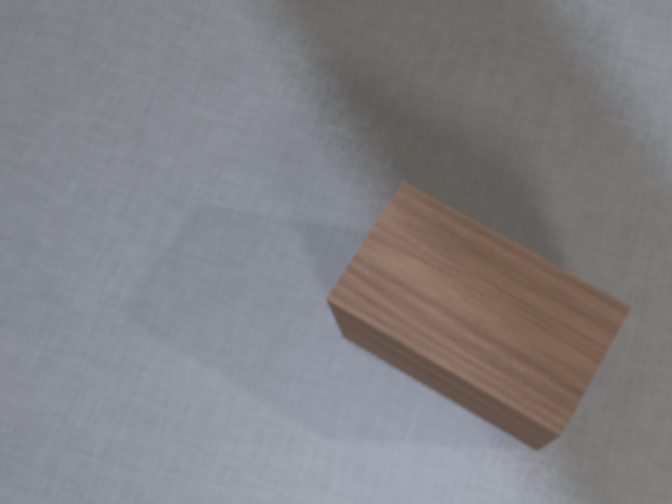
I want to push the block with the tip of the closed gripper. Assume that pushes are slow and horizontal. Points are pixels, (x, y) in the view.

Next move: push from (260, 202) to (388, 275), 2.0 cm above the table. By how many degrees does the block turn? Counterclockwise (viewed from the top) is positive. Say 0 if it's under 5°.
0
